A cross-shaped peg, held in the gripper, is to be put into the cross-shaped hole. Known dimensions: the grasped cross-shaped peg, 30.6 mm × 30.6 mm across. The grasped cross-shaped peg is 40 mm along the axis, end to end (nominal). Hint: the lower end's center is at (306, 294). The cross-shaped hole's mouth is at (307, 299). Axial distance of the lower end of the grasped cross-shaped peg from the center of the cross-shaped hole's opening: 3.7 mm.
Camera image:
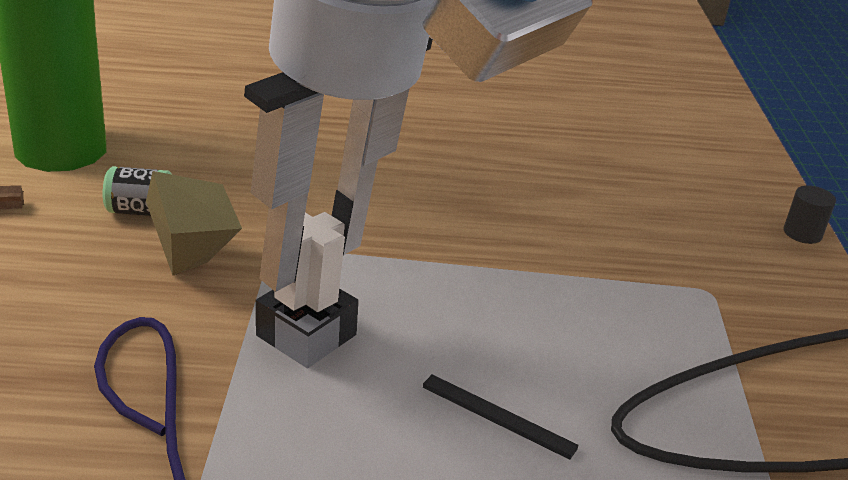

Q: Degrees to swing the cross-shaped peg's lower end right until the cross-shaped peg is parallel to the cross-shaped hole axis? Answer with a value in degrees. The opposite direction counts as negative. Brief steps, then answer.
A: Lower end at (306, 294)
30 mm back along its center line: (310, 244)
If it were straight, that would be at (307, 245)
The difference has a component of 3.2 px right
At about 2.06 px/mm, that's 3.2 / 2.06 = 1.6 mm
Its rear end leans asin(1.6 / 30) = 3° that way, so its lower end points left
So: +3

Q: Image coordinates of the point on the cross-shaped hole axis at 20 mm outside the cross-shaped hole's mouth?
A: (308, 267)

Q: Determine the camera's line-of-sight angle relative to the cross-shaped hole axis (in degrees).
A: 52°

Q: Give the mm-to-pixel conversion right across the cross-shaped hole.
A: 2.0

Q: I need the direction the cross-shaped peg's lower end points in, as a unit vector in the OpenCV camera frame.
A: [-0.13, 0.84, 0.53]

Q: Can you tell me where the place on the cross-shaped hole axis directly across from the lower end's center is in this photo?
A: (307, 293)

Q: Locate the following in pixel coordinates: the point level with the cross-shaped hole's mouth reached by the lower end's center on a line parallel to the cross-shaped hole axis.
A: (306, 299)
